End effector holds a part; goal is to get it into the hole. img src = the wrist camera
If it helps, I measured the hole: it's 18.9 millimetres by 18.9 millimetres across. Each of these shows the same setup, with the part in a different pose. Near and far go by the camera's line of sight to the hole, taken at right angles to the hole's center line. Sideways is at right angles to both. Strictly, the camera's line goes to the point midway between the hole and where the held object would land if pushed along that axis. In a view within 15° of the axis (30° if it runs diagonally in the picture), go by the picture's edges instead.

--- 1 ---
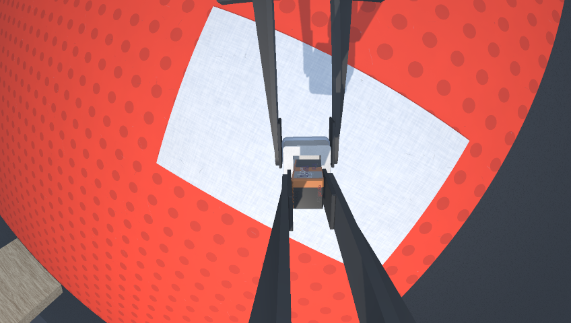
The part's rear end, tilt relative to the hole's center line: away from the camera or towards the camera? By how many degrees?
Towards, 3.2 deg

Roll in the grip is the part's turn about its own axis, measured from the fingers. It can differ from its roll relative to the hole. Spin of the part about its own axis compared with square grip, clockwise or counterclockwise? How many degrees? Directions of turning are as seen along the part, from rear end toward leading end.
Clockwise, 0.2 deg

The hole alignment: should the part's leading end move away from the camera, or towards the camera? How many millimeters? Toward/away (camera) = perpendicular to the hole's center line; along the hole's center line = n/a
Away, 2 mm
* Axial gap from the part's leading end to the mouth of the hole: 11 mm

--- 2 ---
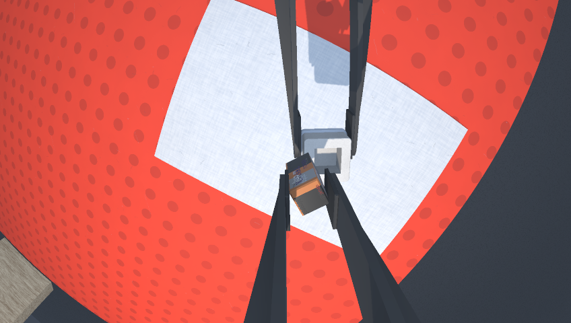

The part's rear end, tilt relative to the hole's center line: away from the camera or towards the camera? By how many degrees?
0.0 deg

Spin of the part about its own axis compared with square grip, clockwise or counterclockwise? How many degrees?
Counterclockwise, 26.2 deg

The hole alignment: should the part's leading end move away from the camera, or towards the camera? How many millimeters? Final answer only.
Away, 7 mm
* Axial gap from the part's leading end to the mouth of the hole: 12 mm
